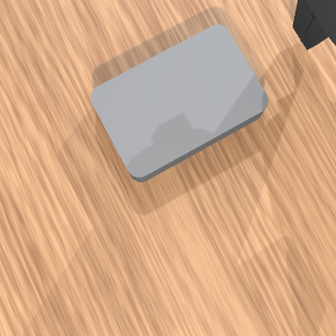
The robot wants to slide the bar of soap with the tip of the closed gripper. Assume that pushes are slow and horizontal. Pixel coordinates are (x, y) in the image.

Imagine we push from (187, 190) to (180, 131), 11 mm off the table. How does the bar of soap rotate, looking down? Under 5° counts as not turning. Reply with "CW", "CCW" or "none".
none
